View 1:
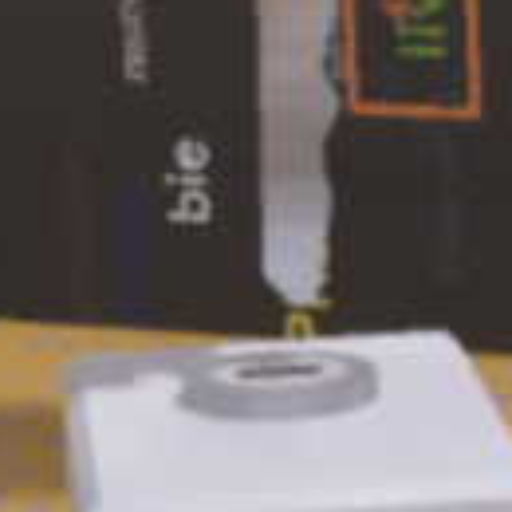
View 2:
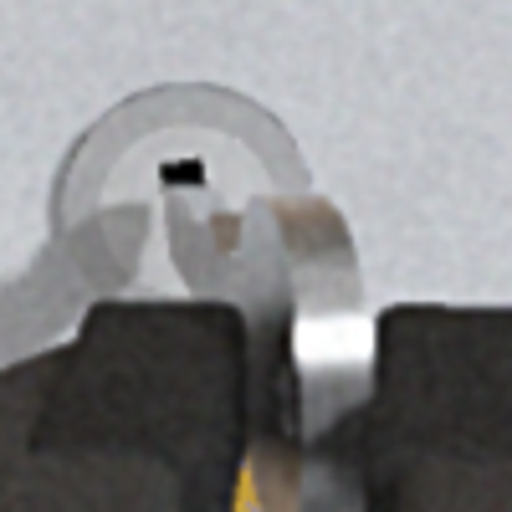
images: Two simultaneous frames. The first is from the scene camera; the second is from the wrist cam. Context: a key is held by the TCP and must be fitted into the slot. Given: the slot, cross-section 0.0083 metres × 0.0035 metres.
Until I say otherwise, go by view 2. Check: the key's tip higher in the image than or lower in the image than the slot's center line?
higher
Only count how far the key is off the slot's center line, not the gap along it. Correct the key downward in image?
Yes
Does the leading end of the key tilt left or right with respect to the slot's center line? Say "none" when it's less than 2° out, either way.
left
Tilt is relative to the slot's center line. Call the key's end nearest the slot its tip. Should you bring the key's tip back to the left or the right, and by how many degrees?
The right, 9.8°
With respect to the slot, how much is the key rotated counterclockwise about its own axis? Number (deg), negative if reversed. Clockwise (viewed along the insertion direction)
-8.2
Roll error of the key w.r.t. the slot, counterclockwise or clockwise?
clockwise
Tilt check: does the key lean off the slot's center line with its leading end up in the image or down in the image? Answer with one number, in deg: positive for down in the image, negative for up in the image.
+1.9
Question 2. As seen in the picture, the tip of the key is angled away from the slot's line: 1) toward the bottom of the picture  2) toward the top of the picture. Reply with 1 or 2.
1
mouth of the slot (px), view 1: (279, 371)
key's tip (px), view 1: (304, 298)
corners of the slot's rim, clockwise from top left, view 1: (236, 370), (320, 365), (323, 373), (238, 378)
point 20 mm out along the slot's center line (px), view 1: (270, 170)
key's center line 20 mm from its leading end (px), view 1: (300, 105)
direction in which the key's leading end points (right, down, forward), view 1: [0.01, 0.96, 0.27]
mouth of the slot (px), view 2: (188, 211)
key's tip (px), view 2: (182, 201)
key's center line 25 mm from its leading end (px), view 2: (242, 286)
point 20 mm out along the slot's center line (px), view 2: (184, 287)
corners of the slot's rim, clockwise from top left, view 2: (157, 162), (202, 156), (219, 259), (174, 266)
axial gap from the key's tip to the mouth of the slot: 7.2 mm
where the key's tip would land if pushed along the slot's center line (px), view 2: (183, 177)
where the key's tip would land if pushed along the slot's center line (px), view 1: (307, 370)
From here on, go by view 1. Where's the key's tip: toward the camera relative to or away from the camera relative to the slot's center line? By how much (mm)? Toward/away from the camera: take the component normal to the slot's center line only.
0.1 mm away
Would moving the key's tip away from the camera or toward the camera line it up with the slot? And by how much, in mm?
0.1 mm toward
